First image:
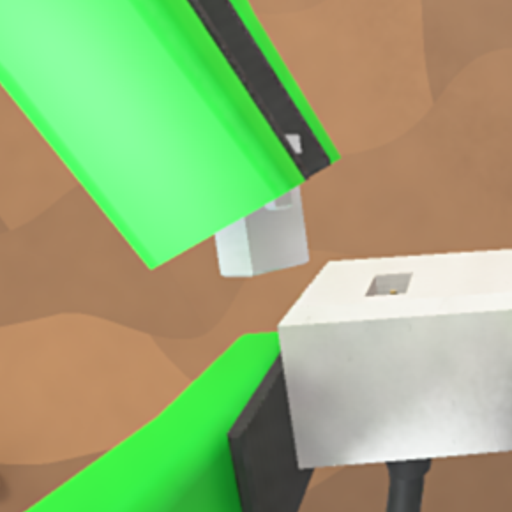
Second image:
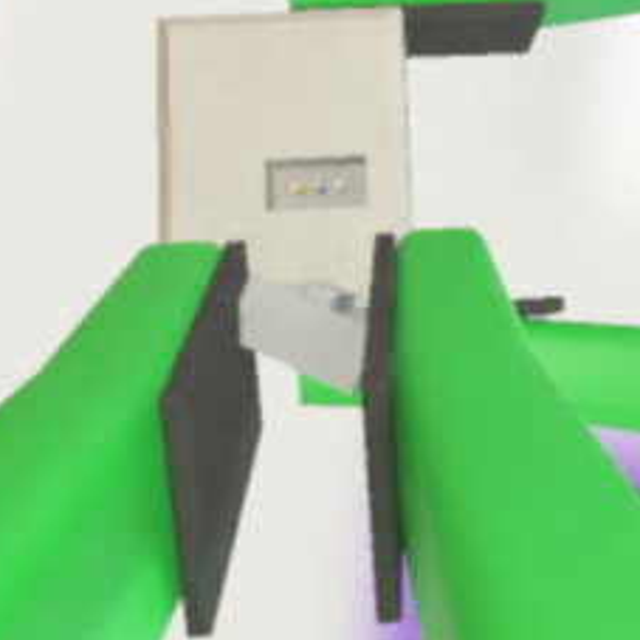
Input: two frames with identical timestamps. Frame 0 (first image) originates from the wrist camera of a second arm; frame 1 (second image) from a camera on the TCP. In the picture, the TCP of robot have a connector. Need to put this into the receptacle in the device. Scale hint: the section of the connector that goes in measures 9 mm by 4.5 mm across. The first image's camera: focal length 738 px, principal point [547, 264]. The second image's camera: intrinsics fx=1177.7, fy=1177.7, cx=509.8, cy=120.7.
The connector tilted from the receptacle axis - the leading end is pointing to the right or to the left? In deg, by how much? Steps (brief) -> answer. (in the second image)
Leading end at [342, 328]
10 mm back along its center line: [315, 331]
If it were straight, that would be at [331, 327]
The difference has a component of 15.8 px to the left
At about 12.94 px/mm, that's 15.8 / 12.94 = 1.2 mm
Its back end leans asin(1.2 / 10) = 7° that way, so its leading end points to the right
Final answer: 7° right
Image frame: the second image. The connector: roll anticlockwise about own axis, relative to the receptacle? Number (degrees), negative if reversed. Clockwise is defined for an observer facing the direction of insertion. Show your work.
Across its leading end, its midline runs from [331, 353] to [353, 304]
Matched to the receptacle, that would run from [343, 355] to [341, 302]
So it's rolled about 27° clockwise
Final answer: -27
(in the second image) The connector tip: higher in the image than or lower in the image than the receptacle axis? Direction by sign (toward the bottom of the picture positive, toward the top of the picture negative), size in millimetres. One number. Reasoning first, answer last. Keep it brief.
Leading end at [342, 328], receptacle at [316, 182]
Gap along the axis ≈ 3.3 mm
Pushed straight in, it lands at [345, 329]
Its miss has a component of 146.2 px toward the bottom of the picture
Scale that way ≈ 11.17 px/mm
Offset = 146.2 / 11.17 = 13.1 mm
Final answer: 13.1
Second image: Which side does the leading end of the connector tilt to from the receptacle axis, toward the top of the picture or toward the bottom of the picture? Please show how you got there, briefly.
Leading end at [342, 328]
10 mm back along its center line: [315, 331]
If it were straight, that would be at [331, 327]
The difference has a component of 4.6 px toward the bottom of the picture
At about 13.06 px/mm, that's 4.6 / 13.06 = 0.4 mm
Its back end leans asin(0.4 / 10) = 2° that way, so its leading end points toward the top of the picture
Final answer: Up
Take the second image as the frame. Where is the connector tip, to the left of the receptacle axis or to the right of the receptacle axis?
Right
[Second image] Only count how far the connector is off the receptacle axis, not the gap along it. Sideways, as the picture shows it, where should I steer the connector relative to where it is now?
Further left
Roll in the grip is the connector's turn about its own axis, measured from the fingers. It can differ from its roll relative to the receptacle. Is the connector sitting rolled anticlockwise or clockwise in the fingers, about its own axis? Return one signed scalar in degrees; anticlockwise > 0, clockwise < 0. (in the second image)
-27
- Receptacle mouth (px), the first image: [389, 283]
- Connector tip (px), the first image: [267, 269]
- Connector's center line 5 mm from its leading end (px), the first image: [260, 225]
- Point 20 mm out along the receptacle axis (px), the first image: [371, 112]
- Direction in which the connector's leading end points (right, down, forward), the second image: [0.07, 0.15, 0.99]
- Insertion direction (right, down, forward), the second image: [-0.06, 0.18, 0.98]
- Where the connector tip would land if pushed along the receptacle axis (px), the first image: [271, 297]
